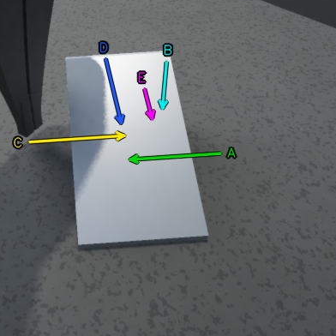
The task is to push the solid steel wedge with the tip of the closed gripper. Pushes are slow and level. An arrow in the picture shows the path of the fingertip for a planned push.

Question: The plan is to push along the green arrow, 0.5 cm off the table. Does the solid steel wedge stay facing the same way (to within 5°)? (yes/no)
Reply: no
